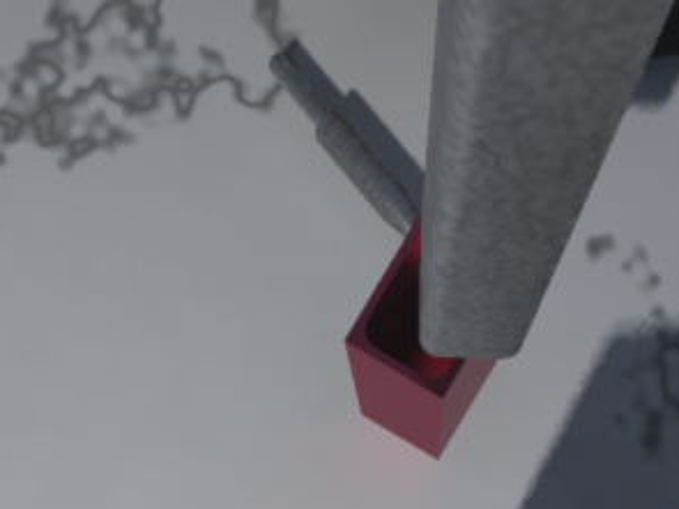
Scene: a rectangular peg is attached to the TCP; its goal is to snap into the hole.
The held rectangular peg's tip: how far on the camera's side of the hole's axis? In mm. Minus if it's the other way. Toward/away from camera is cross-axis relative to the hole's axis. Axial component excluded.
7.0
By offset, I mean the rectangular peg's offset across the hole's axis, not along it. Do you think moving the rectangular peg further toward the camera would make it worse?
Yes
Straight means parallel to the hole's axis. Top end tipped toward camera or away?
toward
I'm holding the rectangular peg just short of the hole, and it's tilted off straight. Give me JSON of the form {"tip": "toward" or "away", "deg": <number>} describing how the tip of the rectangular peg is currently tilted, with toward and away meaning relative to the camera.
{"tip": "away", "deg": 2}
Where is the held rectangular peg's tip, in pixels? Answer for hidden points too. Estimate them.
[471, 279]
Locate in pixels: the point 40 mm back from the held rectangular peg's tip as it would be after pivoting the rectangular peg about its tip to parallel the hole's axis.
[505, 19]
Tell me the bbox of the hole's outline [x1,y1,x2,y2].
[357, 213, 512, 385]
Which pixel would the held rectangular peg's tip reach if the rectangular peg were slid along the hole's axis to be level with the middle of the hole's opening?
[463, 343]
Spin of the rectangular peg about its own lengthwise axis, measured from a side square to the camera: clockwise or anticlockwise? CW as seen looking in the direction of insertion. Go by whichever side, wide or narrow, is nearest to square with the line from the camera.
Anticlockwise
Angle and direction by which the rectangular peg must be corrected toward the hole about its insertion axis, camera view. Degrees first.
30° clockwise
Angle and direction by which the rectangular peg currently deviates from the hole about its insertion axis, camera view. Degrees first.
30° counterclockwise
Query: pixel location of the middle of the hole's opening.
[435, 299]
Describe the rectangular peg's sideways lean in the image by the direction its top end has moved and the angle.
Right, 3°
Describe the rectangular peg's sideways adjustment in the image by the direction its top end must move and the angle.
Left, 3°
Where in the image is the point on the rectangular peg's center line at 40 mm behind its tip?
[527, 34]
